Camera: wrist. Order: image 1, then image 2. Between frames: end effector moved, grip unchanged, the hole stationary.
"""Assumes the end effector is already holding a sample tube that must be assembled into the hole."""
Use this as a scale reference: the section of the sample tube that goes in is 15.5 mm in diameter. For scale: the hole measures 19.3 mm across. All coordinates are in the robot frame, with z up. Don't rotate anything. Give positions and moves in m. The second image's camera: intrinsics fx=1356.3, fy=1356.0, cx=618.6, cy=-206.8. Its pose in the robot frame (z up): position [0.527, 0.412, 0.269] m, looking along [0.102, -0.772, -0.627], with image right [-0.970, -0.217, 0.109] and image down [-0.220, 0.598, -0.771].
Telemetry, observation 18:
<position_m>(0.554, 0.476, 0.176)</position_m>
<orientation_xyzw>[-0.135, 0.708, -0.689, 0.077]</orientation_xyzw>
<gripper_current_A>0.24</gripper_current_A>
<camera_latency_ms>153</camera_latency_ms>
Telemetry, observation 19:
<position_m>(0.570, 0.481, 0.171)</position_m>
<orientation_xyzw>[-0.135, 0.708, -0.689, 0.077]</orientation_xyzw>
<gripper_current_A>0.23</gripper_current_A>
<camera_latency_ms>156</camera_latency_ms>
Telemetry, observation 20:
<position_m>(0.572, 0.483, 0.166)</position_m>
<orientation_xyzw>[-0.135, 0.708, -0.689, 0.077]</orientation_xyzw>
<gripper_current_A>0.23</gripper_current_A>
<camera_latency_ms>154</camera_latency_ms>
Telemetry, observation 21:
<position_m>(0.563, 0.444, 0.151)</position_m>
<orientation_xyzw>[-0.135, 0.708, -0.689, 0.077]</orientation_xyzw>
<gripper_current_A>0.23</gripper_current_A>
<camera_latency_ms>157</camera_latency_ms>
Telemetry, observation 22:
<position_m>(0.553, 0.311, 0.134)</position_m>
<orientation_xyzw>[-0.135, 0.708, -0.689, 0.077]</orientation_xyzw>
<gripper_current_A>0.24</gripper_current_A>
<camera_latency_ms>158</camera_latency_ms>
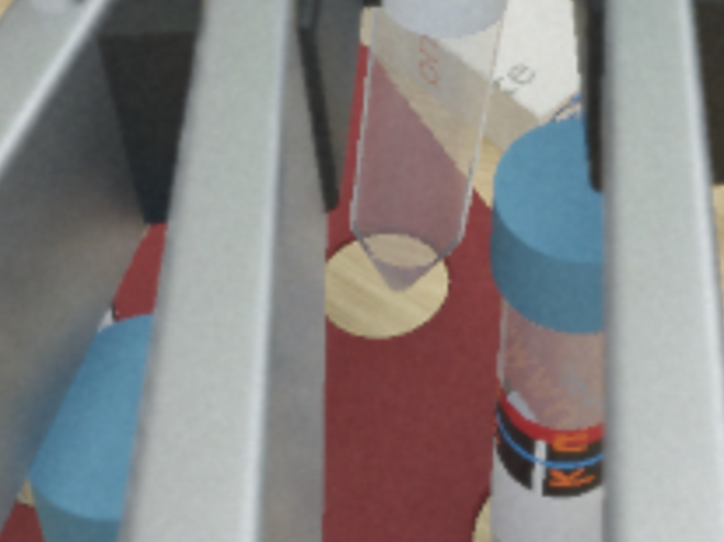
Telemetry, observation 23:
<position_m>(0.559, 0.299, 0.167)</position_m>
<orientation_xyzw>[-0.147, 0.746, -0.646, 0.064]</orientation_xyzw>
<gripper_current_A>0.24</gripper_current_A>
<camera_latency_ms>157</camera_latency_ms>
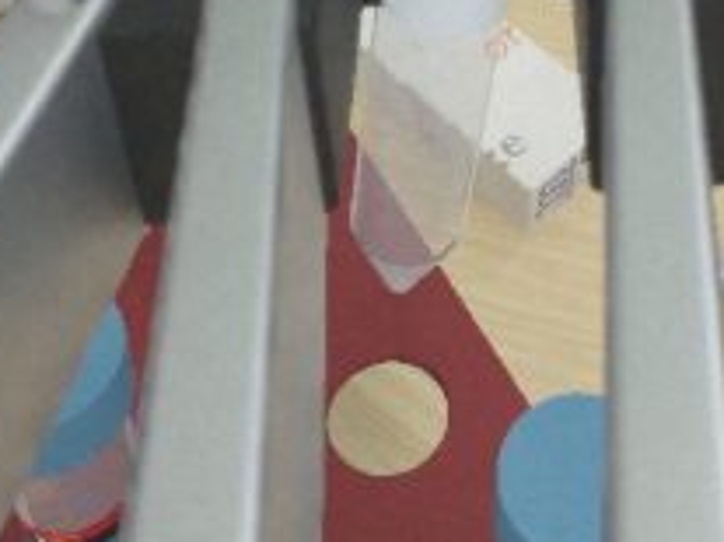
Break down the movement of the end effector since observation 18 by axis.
(0.005, -0.177, -0.009)
